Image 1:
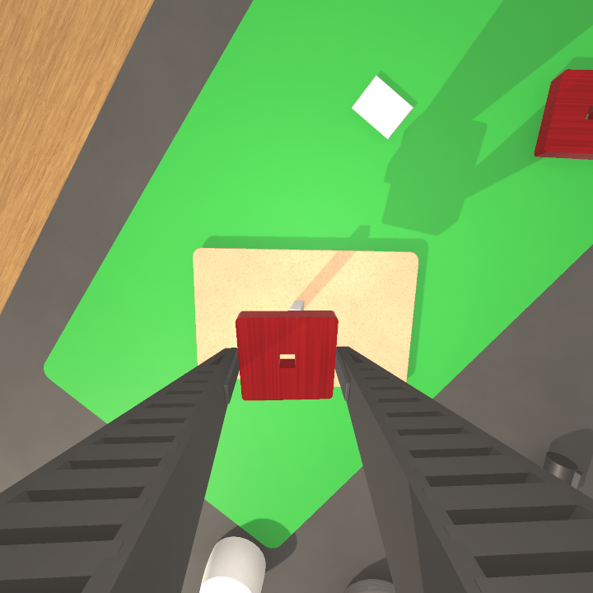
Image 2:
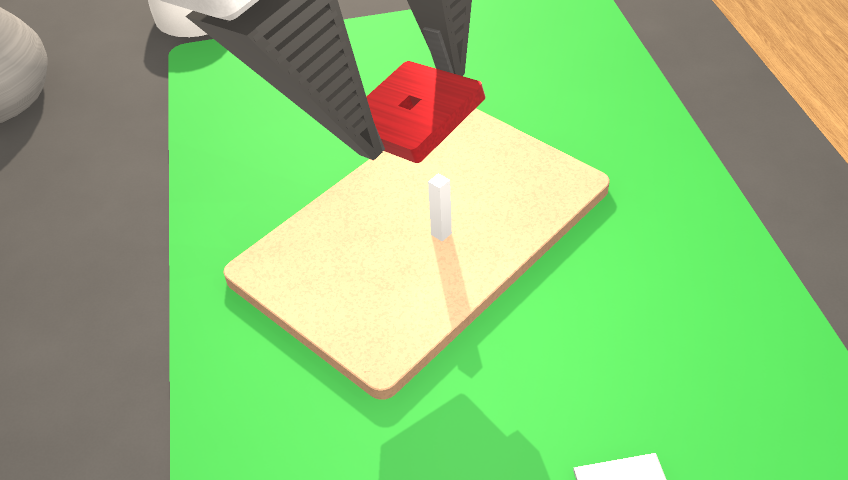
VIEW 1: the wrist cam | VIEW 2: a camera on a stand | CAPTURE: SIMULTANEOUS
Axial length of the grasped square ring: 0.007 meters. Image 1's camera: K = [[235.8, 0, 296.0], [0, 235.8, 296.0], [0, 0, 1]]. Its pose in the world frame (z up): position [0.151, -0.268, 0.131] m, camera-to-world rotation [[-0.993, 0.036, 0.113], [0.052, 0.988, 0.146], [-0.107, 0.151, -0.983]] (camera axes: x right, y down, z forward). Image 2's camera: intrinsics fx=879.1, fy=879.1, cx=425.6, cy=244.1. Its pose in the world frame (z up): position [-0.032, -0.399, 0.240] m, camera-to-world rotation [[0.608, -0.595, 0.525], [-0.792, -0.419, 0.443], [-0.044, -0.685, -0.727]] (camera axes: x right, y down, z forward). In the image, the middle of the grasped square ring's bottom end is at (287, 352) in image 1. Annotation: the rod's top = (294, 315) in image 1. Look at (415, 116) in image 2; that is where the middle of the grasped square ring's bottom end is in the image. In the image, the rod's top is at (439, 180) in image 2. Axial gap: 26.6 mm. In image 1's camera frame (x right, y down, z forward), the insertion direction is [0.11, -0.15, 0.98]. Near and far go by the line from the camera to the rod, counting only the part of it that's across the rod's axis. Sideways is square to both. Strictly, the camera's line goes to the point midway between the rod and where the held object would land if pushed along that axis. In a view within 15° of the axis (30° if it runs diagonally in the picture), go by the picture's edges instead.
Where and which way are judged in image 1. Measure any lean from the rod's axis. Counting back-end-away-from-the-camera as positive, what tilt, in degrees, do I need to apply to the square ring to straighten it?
-7.0 degrees
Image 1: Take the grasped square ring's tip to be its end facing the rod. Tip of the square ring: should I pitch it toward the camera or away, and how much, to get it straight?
Away, 7.0°
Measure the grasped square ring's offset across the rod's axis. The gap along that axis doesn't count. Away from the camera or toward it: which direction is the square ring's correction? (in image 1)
Toward the camera.
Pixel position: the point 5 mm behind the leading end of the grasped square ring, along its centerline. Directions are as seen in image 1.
(287, 358)
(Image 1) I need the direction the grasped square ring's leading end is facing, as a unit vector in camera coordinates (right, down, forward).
[-0.04, -0.34, 0.94]
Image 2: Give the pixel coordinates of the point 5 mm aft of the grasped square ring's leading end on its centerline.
(411, 106)
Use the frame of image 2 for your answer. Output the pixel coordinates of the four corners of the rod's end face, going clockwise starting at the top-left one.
(428, 181), (438, 173), (450, 179), (439, 188)
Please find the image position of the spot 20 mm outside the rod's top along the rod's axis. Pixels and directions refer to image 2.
(437, 141)
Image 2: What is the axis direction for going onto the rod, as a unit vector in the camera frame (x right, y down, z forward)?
[0.04, 0.69, 0.73]
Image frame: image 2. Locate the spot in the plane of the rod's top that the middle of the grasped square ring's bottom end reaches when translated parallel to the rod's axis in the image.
(418, 169)
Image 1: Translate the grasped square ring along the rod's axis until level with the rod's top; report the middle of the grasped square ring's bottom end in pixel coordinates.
(294, 333)
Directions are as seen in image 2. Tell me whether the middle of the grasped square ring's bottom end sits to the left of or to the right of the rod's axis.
left
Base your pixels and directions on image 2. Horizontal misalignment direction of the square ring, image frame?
left
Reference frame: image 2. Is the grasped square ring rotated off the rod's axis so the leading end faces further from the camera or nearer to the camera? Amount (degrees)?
nearer, 1.3 degrees
